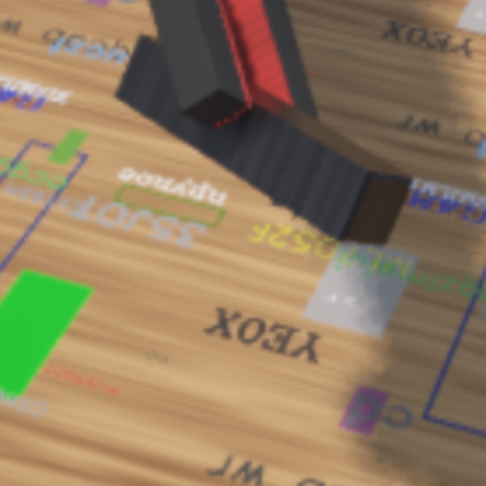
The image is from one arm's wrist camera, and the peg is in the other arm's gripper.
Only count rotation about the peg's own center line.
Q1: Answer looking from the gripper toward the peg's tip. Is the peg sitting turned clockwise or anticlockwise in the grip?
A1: clockwise

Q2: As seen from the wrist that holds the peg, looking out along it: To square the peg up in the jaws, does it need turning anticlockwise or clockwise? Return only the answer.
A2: anticlockwise
